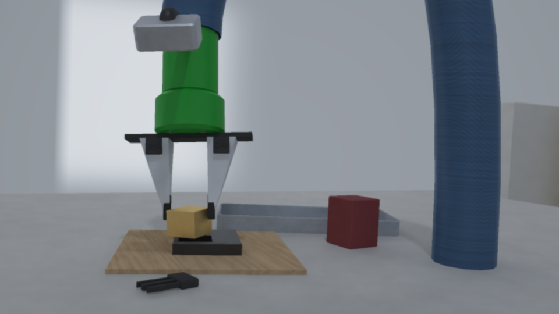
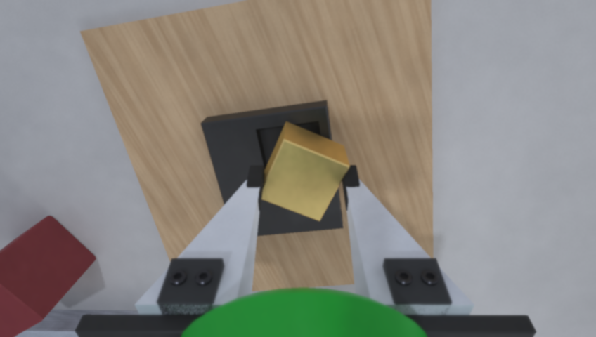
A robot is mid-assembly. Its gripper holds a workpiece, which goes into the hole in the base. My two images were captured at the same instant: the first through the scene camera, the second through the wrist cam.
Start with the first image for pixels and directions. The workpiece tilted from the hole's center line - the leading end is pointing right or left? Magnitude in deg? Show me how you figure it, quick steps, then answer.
Leading end at (189, 234)
20 mm back along its center line: (189, 215)
If it were straight, that would be at (190, 215)
The difference has a component of 1.3 px left
At about 0.97 px/mm, that's 1.3 / 0.97 = 1.3 mm
Its rear end leans asin(1.3 / 20) = 4° that way, so its leading end points right
=> Right, 4°
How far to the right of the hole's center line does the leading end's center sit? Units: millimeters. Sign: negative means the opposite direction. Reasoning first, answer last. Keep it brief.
Leading end at (189, 234), hole at (195, 238)
Gap along the axis ≈ 3.0 mm
Pushed straight in, it lands at (189, 237)
Its miss has a component of 5.5 px left
Scale that way ≈ 0.97 px/mm
Offset = 5.5 / 0.97 = 5.7 mm
=> -5.7
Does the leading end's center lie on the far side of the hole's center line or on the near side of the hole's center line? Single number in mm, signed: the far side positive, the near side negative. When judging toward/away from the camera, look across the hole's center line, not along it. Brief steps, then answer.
The first image: leading end at (189, 234), hole at (195, 238)
The second image: leading end at (302, 159), hole at (292, 154)
Let g be the gap along the axis, d the offset away from the first image's camera, and s the offset to the right in the first image
s ≈ -5.7 mm
In the first image it looks 3.4 mm out along the axis: 0.98 g + 0.2 d = 3.4
In the second image it looks 1.6 mm out along the axis: 0.41 g + 0.86 d + 0.32 s = 1.6
Solving: g = 2.9 mm, d = 2.6 mm
=> 2.6
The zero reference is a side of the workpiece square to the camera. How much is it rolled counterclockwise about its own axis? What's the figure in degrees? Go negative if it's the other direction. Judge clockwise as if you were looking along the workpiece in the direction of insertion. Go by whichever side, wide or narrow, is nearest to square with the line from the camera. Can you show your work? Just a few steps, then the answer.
Across its leading end, its midline runs from (176, 233) to (203, 235)
Square to the camera, that would run from (174, 235) to (205, 234)
So it's rolled about 33° clockwise
=> -33
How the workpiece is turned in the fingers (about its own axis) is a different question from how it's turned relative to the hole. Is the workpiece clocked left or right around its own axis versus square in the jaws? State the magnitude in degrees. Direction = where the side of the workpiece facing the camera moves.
Left, 24°
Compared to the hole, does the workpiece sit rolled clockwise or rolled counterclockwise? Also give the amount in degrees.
Clockwise, 33°
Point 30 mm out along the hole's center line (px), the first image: (196, 209)
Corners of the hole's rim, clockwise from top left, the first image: (178, 234), (211, 235), (212, 241), (178, 241)
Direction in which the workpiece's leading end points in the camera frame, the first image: [0.02, 1.00, 0.05]
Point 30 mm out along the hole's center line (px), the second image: (286, 179)
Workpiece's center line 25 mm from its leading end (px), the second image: (302, 180)
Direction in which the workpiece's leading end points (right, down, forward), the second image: [0.01, -0.42, 0.91]
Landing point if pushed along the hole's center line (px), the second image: (303, 157)
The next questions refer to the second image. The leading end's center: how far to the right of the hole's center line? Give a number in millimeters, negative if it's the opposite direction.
6.2
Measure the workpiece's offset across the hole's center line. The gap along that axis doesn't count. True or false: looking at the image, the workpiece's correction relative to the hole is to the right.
False
